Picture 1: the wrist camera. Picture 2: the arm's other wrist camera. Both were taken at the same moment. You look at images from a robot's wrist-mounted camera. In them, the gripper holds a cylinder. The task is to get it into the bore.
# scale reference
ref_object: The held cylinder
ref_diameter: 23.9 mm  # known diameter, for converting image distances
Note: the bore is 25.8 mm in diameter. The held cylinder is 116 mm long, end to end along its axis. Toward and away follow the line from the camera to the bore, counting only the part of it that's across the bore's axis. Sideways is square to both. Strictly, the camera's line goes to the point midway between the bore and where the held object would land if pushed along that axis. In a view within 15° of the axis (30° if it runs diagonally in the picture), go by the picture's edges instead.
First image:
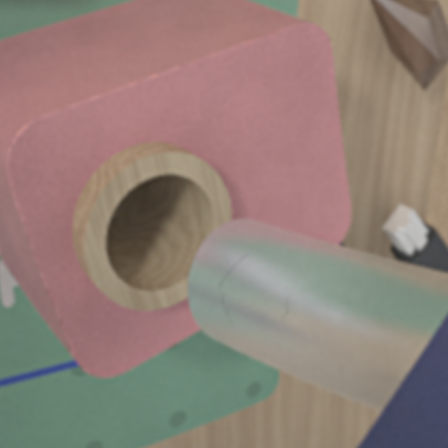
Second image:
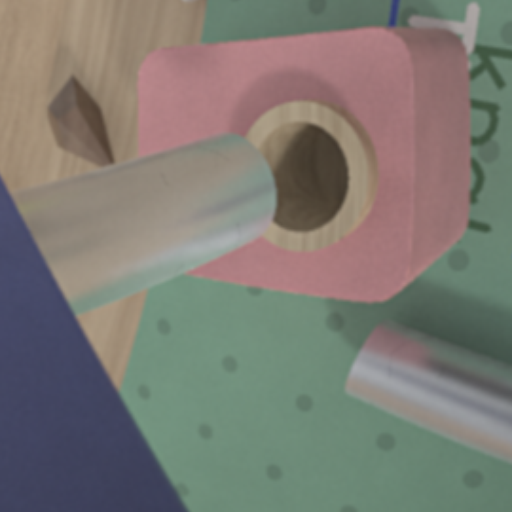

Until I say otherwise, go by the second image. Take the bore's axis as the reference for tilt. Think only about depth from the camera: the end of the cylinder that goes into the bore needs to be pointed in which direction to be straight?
Away from the camera

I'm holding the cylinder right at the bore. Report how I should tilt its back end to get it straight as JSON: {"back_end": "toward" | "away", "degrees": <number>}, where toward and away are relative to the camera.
{"back_end": "toward", "degrees": 10}

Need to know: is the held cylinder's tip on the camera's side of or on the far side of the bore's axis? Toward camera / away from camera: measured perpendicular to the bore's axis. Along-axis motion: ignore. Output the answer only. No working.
Far side

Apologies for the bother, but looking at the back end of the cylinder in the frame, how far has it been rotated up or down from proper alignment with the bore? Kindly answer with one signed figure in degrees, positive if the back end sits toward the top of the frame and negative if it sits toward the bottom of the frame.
-5°

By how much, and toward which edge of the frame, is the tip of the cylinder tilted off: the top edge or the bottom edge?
5° toward the top edge
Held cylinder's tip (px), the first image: (239, 281)
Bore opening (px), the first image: (161, 234)
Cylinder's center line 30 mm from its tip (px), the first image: (363, 326)
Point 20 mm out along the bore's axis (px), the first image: (215, 278)
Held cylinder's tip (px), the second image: (230, 188)
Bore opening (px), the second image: (298, 177)
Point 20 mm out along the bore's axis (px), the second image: (251, 192)
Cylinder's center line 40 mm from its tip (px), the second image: (69, 246)
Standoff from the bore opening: 23 mm
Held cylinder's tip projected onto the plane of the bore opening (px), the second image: (286, 172)
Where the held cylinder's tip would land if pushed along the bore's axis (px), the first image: (176, 231)

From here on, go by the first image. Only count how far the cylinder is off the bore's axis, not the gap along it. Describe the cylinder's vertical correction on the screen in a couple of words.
Move it down

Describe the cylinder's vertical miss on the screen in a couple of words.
Too far up
